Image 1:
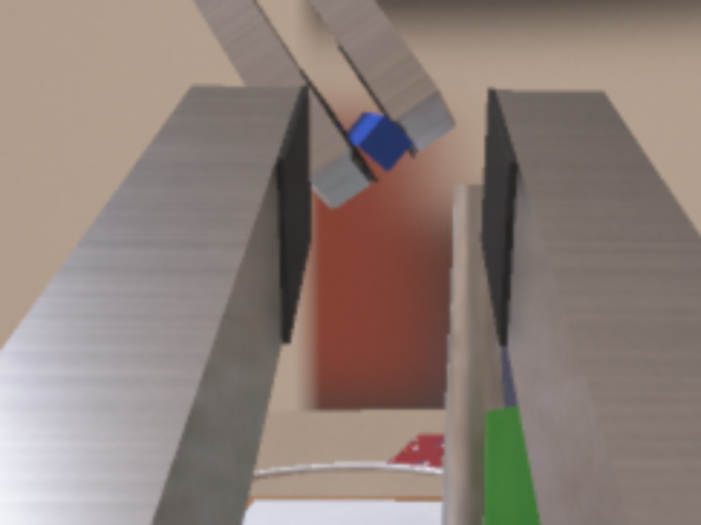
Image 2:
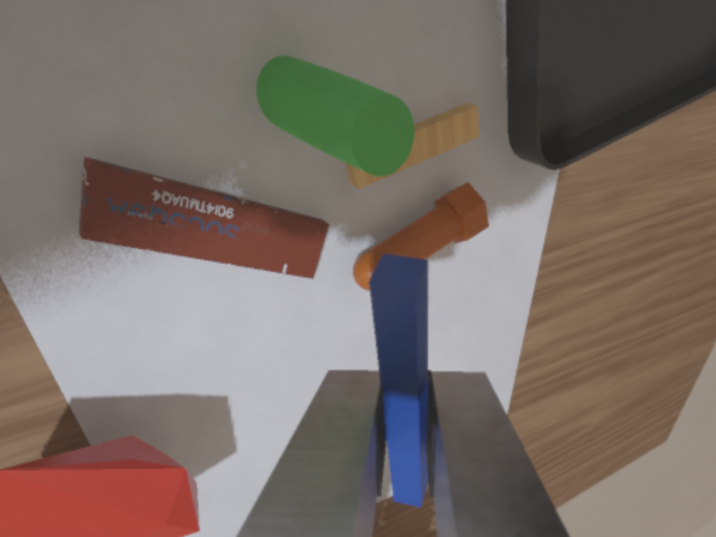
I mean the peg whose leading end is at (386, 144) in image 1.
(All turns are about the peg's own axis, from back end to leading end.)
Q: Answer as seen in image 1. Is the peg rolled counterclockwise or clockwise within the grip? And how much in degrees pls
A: 15° counterclockwise
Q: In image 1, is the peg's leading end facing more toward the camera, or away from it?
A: toward
